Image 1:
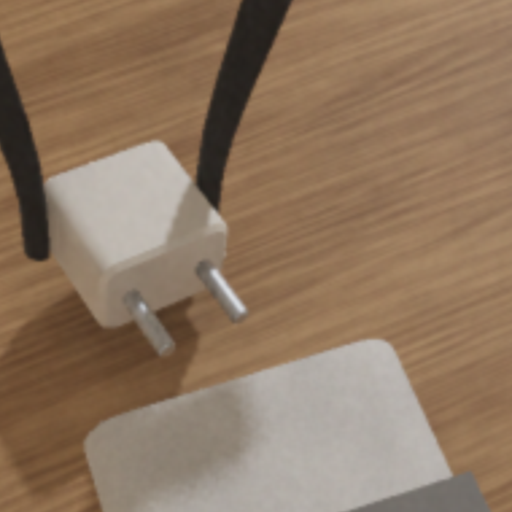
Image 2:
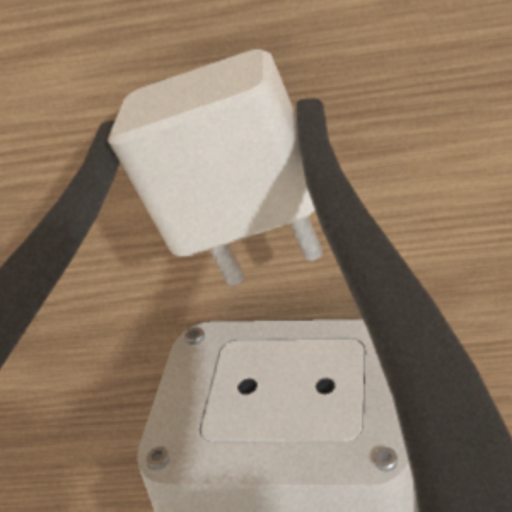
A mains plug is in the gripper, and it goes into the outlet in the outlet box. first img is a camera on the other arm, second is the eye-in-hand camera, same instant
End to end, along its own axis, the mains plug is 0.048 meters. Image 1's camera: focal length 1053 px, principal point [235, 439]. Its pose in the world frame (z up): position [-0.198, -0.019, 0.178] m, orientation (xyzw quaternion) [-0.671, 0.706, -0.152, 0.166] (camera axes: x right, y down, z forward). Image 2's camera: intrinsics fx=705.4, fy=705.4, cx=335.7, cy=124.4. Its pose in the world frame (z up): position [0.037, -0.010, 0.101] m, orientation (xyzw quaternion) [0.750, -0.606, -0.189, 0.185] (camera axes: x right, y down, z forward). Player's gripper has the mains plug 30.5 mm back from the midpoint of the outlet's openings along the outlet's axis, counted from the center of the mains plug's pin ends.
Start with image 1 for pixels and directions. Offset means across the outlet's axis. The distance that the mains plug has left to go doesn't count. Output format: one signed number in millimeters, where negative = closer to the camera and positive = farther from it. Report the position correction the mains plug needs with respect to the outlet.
-8

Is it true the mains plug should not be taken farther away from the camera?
Yes

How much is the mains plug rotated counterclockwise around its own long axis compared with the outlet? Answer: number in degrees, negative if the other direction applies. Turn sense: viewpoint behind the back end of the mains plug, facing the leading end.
+8.8

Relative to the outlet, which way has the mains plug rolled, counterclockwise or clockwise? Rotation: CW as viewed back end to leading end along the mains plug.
counterclockwise

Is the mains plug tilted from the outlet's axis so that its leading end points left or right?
right

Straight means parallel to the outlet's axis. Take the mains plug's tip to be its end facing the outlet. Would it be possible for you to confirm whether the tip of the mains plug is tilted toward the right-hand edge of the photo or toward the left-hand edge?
It is tilted toward the right-hand edge.
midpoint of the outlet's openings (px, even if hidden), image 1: [248, 436]
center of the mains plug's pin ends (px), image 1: [205, 334]
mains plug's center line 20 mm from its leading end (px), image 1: [160, 271]
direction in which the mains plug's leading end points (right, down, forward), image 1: [0.53, 0.76, -0.38]
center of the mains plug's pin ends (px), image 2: [275, 267]
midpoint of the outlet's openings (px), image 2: [286, 386]
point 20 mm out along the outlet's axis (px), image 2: [276, 326]
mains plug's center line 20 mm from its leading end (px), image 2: [242, 199]
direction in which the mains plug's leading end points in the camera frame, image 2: [0.31, 0.83, 0.47]
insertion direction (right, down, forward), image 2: [0.08, 0.86, 0.50]
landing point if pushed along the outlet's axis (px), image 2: [290, 360]
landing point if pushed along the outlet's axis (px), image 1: [249, 453]
